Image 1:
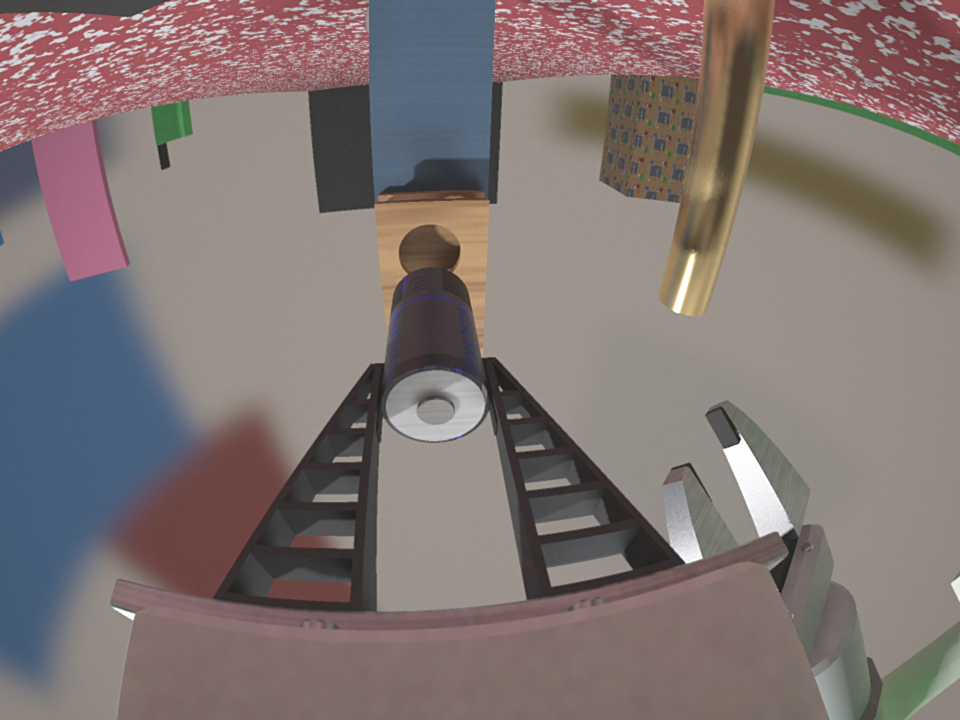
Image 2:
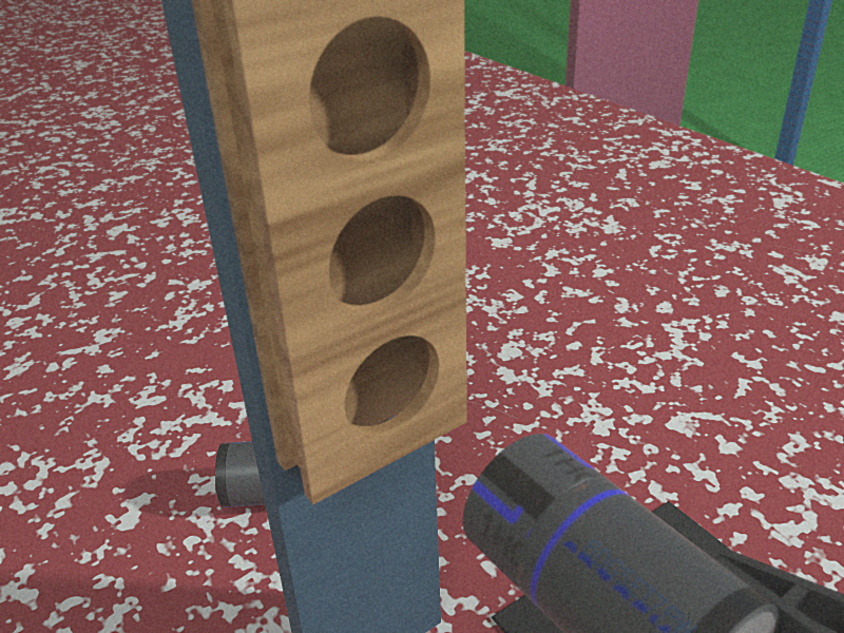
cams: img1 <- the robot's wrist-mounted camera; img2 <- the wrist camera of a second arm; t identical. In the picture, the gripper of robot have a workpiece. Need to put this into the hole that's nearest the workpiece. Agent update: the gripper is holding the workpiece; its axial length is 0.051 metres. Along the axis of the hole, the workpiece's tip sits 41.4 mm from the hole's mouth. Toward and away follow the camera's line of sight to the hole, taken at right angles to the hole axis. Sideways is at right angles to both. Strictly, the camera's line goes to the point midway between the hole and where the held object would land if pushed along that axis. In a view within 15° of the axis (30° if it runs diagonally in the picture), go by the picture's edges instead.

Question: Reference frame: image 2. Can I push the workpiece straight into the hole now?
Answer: Yes. It's lined up and straight, so slide it straight in.
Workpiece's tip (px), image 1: (431, 301)
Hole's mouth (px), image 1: (429, 253)
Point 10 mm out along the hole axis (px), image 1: (430, 263)
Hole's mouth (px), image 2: (393, 386)
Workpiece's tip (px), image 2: (512, 489)
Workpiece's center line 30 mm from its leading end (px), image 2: (629, 589)
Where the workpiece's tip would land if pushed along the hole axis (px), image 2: (394, 385)
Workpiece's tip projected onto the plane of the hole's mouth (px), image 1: (429, 254)
